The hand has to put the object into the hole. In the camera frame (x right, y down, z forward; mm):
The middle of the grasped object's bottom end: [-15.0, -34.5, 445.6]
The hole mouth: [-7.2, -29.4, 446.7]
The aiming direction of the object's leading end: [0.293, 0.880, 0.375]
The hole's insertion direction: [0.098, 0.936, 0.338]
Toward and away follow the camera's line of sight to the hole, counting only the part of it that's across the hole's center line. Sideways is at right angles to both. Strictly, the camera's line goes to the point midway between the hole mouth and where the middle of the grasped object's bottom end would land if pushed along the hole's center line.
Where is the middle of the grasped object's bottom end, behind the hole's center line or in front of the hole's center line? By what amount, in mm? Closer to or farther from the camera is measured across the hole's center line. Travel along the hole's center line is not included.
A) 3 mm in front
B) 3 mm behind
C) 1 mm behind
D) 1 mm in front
C

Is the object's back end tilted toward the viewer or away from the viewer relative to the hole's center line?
toward

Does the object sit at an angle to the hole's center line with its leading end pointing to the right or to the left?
right

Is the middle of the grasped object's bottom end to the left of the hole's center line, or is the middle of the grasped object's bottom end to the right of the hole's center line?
left
